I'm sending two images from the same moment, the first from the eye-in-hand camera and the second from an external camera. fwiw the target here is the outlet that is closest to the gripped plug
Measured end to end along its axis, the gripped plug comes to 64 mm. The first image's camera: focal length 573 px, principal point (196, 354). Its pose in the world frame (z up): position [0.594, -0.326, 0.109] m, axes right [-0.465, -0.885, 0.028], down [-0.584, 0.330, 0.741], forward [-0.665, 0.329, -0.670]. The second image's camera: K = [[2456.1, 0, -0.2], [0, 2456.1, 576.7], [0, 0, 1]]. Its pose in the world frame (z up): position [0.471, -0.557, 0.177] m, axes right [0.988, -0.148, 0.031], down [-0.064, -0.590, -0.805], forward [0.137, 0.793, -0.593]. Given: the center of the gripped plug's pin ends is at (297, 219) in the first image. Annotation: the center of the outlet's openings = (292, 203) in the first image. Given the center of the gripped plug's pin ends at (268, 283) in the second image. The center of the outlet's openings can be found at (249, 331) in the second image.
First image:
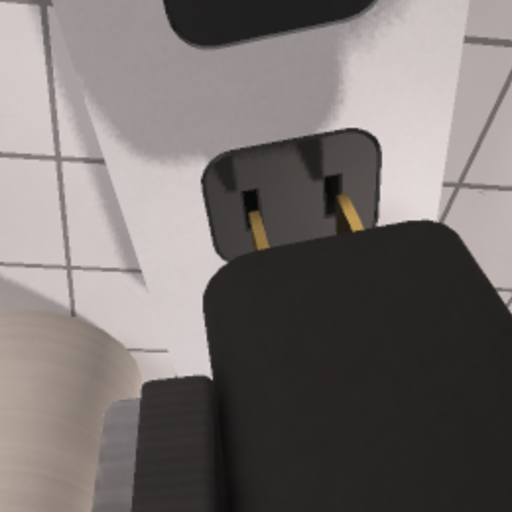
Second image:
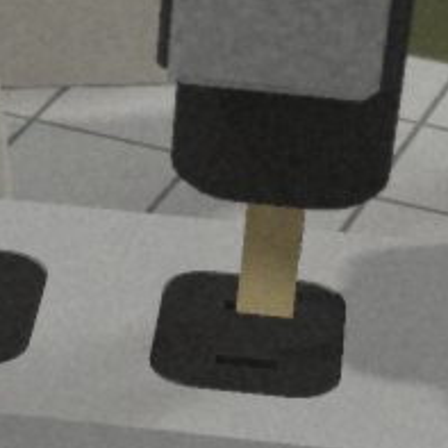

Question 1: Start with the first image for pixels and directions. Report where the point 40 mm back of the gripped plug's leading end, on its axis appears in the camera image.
(380, 446)

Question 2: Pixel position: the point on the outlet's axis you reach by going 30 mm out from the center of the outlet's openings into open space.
(326, 342)

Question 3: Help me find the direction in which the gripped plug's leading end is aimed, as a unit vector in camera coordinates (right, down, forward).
[-0.09, -0.73, 0.68]

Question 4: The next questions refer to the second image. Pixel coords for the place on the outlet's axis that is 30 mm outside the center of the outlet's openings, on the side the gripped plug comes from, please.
(274, 94)

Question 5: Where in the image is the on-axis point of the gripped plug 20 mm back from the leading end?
(285, 129)

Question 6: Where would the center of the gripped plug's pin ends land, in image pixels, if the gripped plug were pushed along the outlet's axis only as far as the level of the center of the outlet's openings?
(263, 333)

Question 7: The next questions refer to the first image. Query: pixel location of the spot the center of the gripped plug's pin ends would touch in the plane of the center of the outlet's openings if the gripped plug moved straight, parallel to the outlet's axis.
(291, 195)

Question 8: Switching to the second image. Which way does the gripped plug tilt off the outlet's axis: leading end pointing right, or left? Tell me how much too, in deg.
0°

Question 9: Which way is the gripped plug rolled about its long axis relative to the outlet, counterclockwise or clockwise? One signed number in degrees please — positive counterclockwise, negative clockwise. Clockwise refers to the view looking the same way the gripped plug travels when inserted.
-1

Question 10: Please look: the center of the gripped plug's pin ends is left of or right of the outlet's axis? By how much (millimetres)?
right, 1.6 mm

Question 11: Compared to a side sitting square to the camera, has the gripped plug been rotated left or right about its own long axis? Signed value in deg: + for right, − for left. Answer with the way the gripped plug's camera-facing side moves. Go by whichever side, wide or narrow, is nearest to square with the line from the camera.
-1

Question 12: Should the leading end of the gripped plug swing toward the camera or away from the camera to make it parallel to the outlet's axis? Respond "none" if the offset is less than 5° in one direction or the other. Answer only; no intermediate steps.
none
